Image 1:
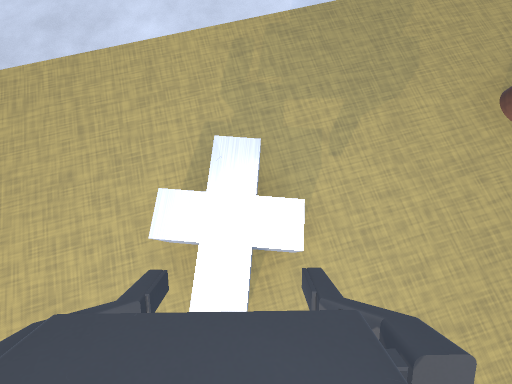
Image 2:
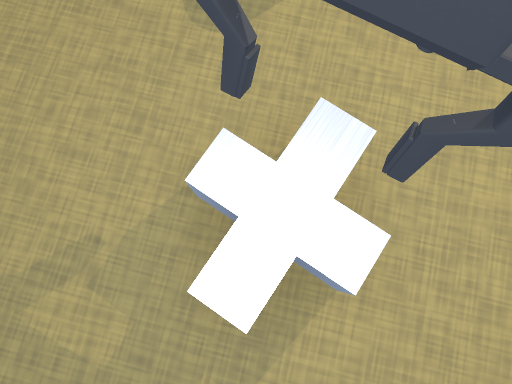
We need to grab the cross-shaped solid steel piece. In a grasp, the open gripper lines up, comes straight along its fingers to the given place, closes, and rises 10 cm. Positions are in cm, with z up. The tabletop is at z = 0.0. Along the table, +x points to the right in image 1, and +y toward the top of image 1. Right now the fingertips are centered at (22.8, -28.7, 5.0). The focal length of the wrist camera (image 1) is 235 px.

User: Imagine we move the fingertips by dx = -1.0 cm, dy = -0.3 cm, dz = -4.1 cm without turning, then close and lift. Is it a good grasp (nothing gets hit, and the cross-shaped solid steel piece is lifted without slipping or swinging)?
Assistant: No

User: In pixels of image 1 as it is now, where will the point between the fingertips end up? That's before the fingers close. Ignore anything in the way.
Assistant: (224, 279)
